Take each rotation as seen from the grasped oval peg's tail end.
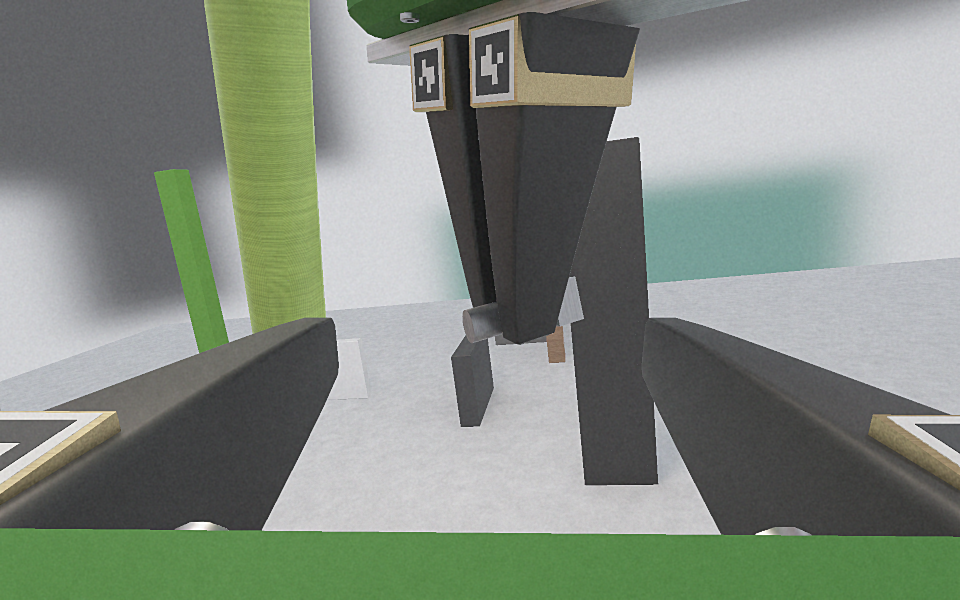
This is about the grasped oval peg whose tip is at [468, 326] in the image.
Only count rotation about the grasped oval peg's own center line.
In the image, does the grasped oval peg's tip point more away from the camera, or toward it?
toward
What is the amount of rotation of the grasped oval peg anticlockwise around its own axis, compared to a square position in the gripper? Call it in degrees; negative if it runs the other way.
-19.5
